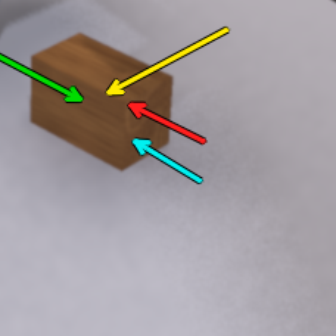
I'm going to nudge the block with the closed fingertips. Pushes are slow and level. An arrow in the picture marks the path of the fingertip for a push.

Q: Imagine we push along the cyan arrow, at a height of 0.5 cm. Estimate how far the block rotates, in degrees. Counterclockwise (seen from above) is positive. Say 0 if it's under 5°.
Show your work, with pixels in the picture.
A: The push goes from [200, 180] to [135, 141].
In the picture, it goes mostly left.
The center of mass is at [100, 99]. Projected to the push's height, it's at [99, 119].
The push's line passes through the center of mass.
Pushing left, through the center of mass, slides it with almost no turn.
Answer: 0
